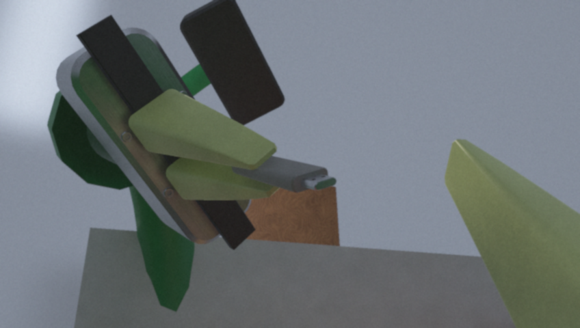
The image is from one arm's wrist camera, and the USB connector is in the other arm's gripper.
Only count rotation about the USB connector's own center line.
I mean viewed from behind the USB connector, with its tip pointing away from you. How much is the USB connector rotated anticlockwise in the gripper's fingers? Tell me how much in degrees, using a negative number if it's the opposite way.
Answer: 25
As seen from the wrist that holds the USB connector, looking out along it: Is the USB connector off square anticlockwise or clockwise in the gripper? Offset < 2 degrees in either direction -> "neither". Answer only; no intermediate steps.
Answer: Anticlockwise
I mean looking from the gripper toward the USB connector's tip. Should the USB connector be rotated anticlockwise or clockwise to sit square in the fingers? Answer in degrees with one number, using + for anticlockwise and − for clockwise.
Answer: -25
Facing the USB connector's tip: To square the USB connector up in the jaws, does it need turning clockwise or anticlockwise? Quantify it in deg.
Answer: 25 degrees anticlockwise
